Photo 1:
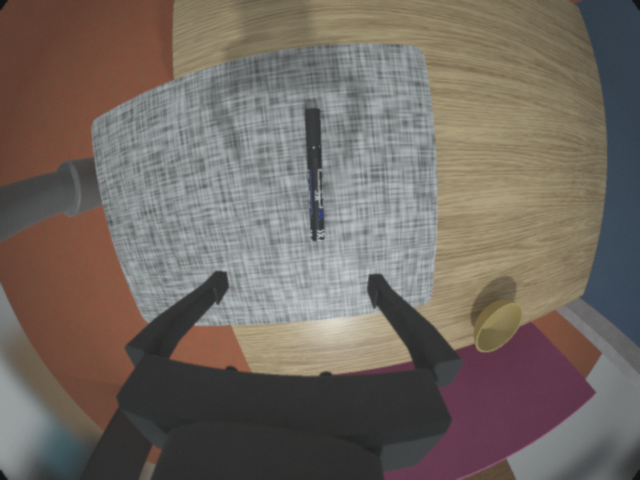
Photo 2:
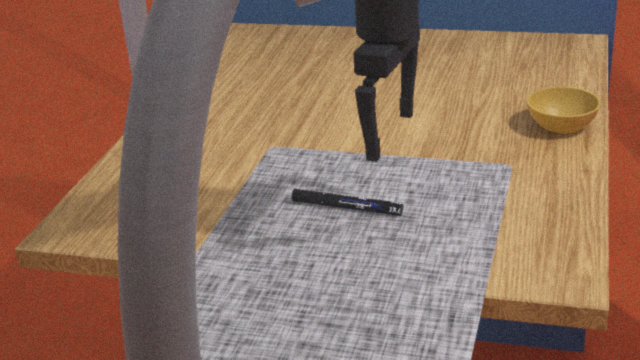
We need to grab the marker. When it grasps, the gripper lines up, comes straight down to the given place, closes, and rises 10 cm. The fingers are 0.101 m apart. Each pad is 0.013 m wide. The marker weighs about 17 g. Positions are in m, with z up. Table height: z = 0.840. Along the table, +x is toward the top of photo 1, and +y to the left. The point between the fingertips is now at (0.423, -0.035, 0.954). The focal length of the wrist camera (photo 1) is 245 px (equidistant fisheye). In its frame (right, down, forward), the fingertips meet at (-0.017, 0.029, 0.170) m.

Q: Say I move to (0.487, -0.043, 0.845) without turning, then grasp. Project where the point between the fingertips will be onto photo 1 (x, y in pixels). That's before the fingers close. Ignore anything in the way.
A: (309, 176)

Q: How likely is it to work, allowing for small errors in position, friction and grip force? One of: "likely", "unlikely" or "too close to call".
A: likely
